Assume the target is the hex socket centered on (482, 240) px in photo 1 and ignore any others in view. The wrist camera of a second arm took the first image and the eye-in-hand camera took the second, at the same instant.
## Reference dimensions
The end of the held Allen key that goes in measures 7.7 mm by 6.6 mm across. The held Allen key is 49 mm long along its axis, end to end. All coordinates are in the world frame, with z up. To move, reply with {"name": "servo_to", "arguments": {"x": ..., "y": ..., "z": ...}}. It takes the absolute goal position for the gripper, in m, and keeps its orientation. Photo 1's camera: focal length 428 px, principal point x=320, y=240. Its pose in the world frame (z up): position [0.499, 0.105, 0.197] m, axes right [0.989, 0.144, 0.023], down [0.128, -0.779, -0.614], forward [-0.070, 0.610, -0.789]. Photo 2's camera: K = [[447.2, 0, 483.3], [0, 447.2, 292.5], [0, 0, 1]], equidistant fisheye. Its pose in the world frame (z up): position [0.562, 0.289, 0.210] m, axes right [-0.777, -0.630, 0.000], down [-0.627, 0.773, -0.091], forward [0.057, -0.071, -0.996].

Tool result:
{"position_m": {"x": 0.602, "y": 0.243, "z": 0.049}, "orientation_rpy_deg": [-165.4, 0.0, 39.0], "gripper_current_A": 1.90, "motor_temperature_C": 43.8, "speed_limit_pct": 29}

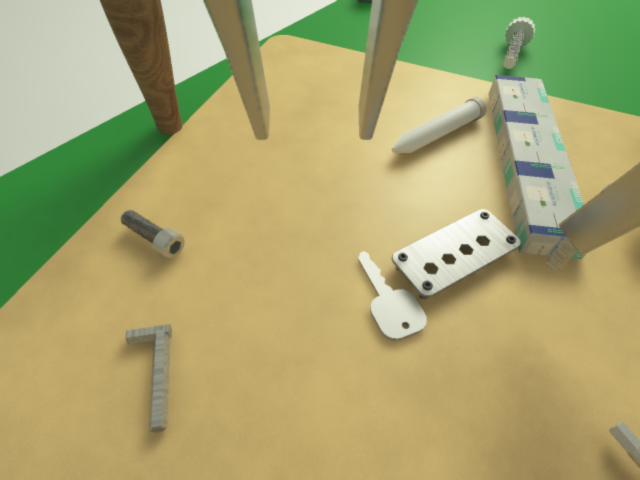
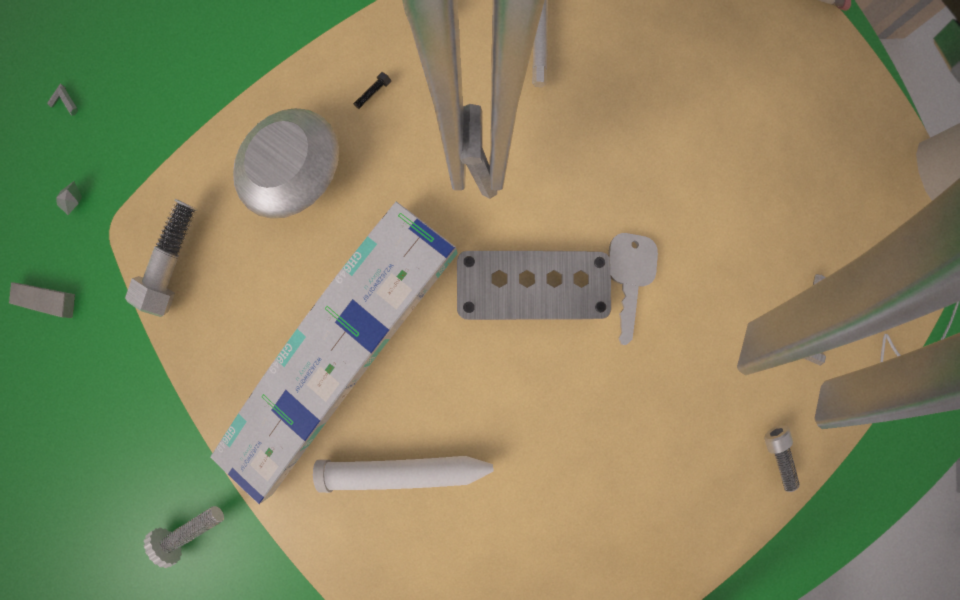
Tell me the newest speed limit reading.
29%

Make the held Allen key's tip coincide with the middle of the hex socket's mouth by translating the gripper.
{"name": "servo_to", "arguments": {"x": 0.576, "y": 0.268, "z": 0.032}}

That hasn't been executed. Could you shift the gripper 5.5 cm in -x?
{"name": "servo_to", "arguments": {"x": 0.547, "y": 0.243, "z": 0.049}}
